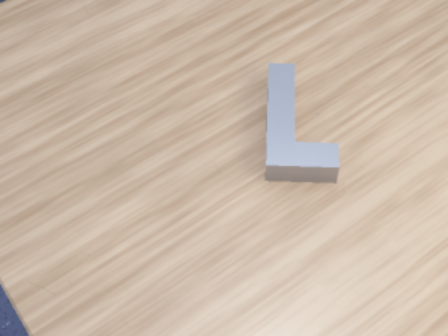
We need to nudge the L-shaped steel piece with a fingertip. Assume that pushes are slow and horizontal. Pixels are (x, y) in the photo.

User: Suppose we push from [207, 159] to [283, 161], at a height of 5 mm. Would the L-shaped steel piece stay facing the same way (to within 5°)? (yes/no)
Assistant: no
